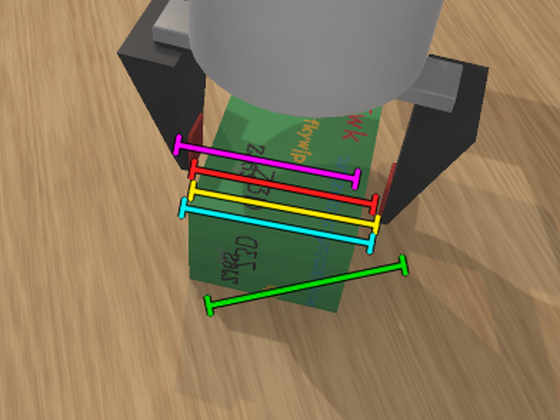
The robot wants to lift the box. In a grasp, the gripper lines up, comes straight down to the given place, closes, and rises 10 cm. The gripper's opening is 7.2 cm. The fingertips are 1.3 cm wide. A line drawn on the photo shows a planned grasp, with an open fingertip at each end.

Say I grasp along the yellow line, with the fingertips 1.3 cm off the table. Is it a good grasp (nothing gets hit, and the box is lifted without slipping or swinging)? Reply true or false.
true
